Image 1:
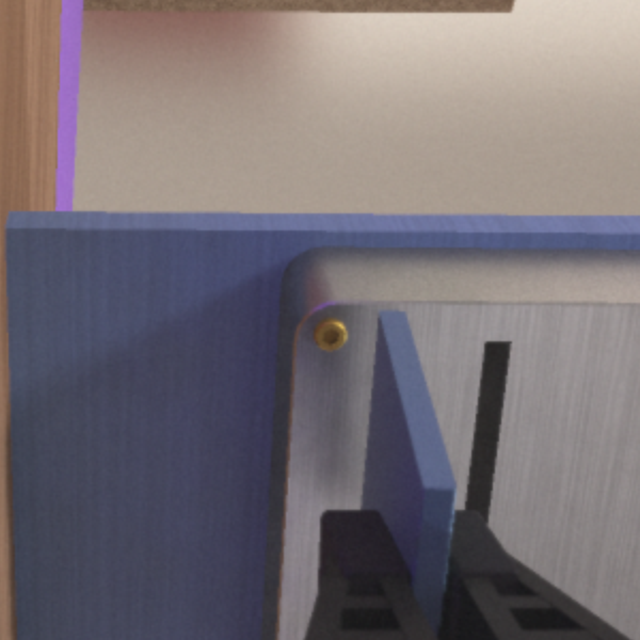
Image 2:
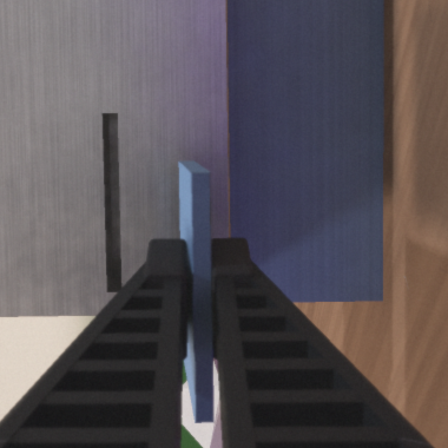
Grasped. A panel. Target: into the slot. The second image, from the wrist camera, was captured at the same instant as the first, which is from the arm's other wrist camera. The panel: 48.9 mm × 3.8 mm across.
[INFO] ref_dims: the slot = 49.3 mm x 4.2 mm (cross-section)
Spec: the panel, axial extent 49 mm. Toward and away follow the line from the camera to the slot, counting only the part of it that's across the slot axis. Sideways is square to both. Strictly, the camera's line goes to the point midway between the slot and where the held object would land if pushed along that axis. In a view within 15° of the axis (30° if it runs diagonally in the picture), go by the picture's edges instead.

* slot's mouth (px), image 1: (481, 476)
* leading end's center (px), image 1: (378, 456)
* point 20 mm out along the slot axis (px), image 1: (509, 542)
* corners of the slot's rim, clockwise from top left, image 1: (485, 340), (511, 341), (477, 601), (453, 601)
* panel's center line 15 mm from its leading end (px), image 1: (388, 509)
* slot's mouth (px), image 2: (112, 203)
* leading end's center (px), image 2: (187, 257)
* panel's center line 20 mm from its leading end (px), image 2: (192, 271)
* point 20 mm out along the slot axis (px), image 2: (105, 212)
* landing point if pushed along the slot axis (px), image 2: (187, 246)
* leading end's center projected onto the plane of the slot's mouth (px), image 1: (363, 409)
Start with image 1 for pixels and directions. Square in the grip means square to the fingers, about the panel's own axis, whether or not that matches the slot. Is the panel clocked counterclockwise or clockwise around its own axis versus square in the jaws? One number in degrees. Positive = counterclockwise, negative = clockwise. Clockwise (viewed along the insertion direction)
0.0
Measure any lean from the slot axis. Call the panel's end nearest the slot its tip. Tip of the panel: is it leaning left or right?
Right.
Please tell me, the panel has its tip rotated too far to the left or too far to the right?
Too far to the right.
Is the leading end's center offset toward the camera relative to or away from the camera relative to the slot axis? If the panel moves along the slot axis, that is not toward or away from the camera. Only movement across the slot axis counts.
toward
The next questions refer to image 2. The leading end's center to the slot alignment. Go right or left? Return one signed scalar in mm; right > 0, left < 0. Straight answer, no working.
-20.6
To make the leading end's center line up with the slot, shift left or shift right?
left
